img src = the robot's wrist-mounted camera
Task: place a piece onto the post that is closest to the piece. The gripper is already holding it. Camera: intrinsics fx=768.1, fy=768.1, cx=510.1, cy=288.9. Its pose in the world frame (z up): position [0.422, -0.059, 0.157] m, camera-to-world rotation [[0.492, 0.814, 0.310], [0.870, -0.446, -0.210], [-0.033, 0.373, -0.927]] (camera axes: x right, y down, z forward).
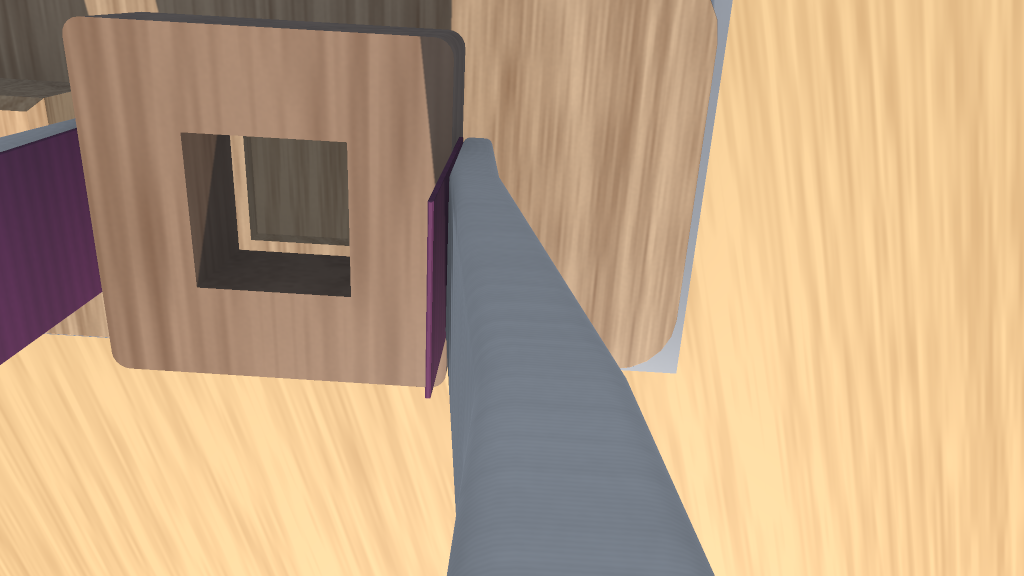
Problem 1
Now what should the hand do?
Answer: It's lined up and straight, so slide it straight on.
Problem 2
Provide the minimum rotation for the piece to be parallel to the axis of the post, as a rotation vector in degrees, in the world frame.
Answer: [0, 0, 0]
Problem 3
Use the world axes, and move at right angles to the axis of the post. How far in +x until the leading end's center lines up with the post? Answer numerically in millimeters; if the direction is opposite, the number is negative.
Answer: 0.1
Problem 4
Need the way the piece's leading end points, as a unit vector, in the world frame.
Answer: [0.00, 0.00, -1.00]
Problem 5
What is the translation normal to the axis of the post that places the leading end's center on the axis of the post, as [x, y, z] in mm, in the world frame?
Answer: [0.1, -0.1, 0.0]
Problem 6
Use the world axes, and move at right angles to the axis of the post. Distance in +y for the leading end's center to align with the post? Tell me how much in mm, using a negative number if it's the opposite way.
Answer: -0.1
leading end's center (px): (303, 187)
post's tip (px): (308, 183)
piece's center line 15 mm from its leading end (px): (273, 213)
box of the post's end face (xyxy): [249, 125, 364, 239]
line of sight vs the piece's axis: 22 degrees
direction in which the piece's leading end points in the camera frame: [0.03, -0.37, 0.93]
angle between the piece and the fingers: 0 degrees
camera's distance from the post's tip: 13.2 cm
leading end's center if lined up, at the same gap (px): (303, 188)
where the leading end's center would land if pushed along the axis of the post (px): (308, 182)
